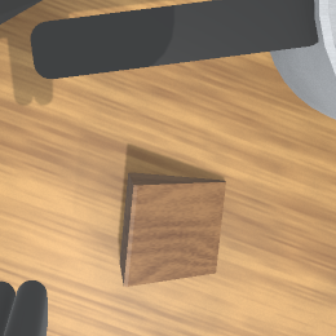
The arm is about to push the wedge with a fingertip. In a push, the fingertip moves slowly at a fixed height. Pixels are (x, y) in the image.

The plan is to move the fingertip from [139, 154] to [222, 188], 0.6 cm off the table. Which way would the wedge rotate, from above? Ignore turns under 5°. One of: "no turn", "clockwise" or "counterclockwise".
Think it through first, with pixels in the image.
In the image, it goes mostly right.
The center of mass is at [162, 226].
The push's line passes above the center of mass.
Pushing right, above the center of mass, turns it clockwise.
Answer: clockwise
